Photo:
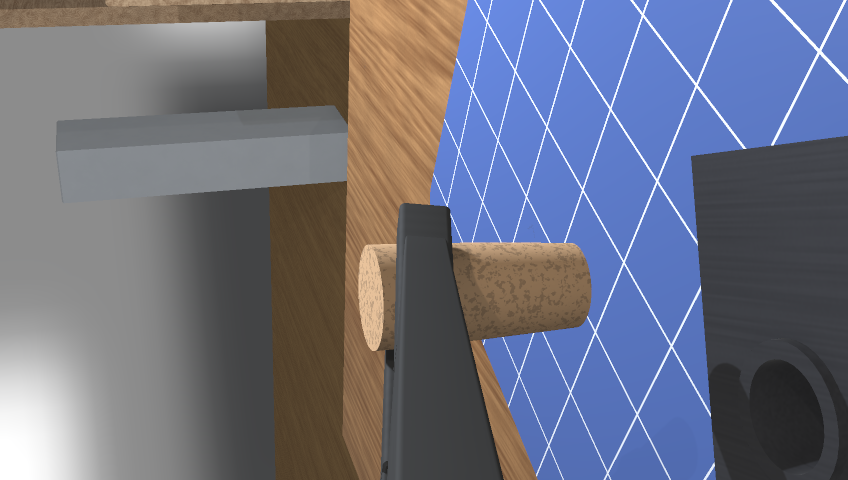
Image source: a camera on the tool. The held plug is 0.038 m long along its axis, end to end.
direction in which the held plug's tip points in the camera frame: [0.96, -0.04, 0.29]
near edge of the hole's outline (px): (822, 416)
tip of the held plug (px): (572, 285)
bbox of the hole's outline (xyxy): [749, 359, 824, 474]
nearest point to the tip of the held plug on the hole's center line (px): (675, 435)
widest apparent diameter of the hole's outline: 119 px
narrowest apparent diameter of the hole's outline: 69 px
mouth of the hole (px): (784, 416)
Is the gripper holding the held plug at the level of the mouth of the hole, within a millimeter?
no
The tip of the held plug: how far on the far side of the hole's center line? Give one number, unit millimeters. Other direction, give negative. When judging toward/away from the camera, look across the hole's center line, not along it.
+27.2
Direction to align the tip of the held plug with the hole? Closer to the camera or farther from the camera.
closer
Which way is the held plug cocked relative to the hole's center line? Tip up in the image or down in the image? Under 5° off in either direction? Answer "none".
none
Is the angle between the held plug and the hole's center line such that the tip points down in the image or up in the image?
down
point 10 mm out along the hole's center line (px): (730, 426)
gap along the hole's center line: 19.5 mm
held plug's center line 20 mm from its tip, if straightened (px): (469, 297)
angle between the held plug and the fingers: 76°
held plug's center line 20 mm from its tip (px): (468, 291)
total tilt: 3°
